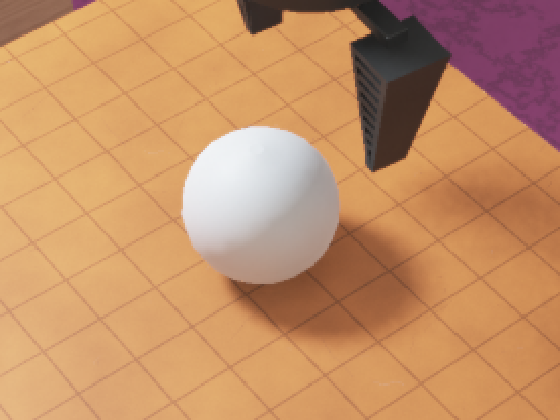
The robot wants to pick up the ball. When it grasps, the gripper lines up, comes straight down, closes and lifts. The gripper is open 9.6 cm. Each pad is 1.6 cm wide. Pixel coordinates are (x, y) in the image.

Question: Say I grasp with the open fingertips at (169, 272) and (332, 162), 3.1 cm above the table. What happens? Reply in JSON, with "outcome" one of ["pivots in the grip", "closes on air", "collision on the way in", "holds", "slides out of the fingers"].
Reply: {"outcome": "holds"}
